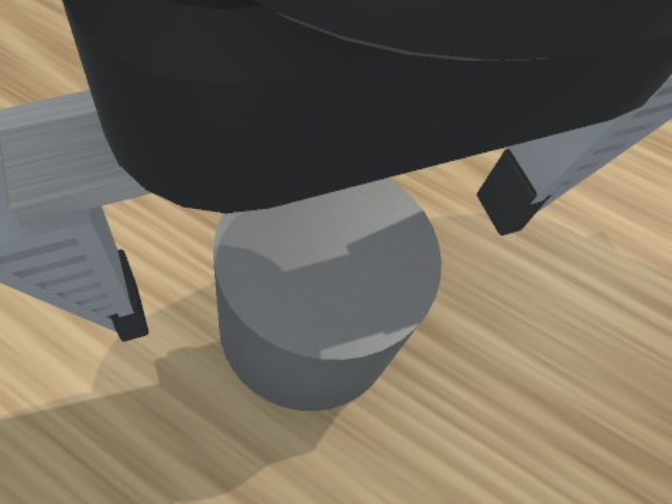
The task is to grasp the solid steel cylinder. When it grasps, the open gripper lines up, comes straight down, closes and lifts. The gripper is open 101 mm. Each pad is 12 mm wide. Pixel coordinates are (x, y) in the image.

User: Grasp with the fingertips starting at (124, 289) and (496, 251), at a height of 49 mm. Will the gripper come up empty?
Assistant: No
